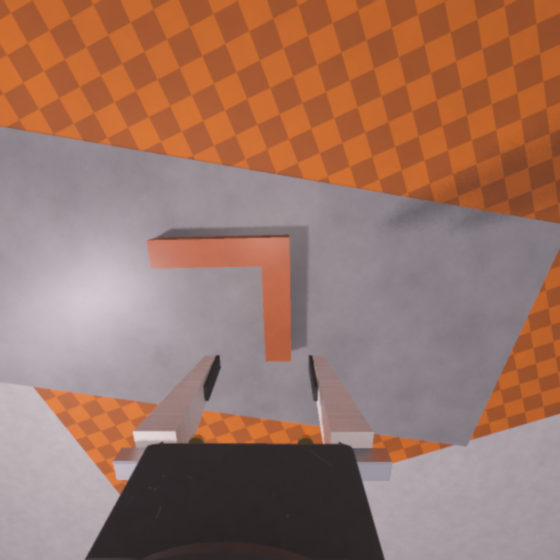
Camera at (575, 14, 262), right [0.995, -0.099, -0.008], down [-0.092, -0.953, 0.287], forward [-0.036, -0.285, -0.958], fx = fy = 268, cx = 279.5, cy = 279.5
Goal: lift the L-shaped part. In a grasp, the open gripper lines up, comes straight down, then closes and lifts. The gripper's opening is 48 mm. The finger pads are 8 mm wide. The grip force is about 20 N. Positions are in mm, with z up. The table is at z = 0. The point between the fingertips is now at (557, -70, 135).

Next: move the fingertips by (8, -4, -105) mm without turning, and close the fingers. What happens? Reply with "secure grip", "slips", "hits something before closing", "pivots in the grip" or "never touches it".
never touches it

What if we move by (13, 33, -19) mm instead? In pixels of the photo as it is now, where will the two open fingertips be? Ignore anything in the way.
(240, 290) and (323, 290)

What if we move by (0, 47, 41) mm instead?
(173, 311) and (309, 310)

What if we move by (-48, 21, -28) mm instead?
(150, 313) and (226, 313)

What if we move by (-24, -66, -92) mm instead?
(228, 367) and (278, 367)
